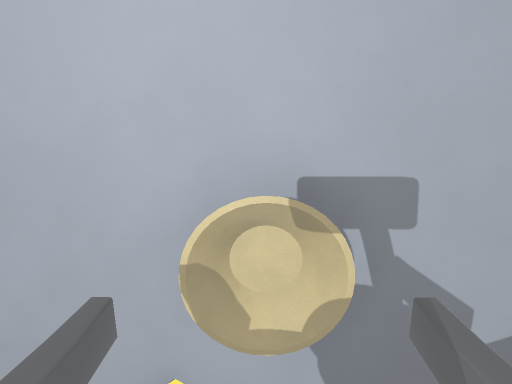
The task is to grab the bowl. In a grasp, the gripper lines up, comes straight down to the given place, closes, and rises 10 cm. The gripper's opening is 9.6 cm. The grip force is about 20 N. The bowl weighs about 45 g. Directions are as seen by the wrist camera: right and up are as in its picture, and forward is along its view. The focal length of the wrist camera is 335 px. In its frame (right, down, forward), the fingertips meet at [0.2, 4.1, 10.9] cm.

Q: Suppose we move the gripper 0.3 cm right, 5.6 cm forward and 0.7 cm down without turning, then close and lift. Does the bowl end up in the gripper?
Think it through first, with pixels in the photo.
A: Open fingertips: [168, 289] and [364, 289]
Their height above the table: 3.3 cm
Way in: clear.
Between the pads: nothing. They close 0.5 cm short of it.
Answer: No

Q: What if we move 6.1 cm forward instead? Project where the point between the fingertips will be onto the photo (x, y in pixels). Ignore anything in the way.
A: [259, 272]

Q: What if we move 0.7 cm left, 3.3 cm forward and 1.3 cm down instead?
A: [243, 321]

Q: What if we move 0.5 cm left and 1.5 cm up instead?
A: [247, 270]

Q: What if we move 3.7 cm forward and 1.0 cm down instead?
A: [260, 309]
